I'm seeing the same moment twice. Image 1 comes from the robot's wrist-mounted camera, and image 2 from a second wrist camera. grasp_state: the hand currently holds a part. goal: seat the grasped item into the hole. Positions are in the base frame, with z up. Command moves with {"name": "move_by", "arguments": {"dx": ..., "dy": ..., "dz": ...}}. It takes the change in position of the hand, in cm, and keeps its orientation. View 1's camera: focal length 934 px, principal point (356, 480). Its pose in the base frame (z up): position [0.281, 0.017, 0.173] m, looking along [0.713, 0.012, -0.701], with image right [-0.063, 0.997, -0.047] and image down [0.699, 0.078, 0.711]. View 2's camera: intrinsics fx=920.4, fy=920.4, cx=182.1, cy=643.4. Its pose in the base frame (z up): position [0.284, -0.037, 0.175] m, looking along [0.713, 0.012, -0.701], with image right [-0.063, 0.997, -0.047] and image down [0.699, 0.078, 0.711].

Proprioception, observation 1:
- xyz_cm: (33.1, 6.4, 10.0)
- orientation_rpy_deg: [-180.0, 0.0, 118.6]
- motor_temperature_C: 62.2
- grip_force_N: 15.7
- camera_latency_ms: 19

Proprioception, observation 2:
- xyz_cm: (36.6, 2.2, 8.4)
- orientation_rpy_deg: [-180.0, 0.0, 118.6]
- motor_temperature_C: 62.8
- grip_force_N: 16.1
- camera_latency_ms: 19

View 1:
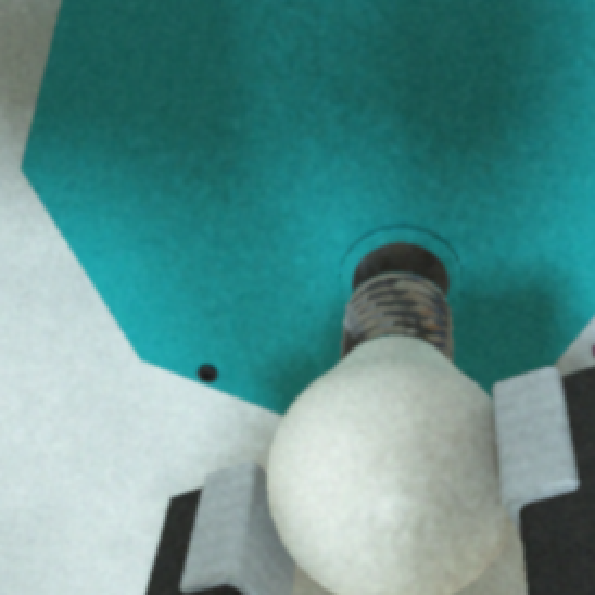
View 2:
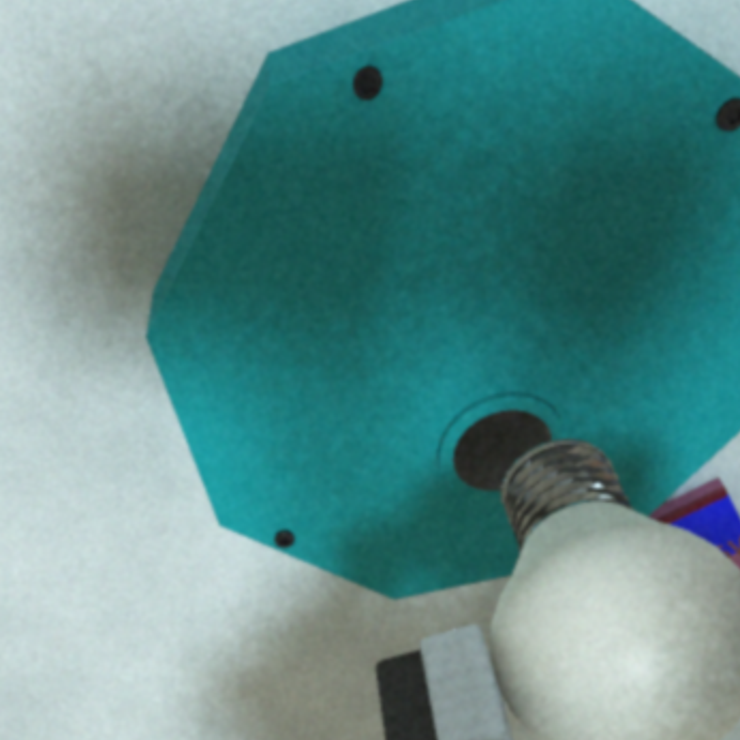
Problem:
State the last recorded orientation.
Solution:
[-180.0, 0.0, 118.6]
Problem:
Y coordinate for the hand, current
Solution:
2.2
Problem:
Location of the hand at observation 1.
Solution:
(33.1, 6.4, 10.0)
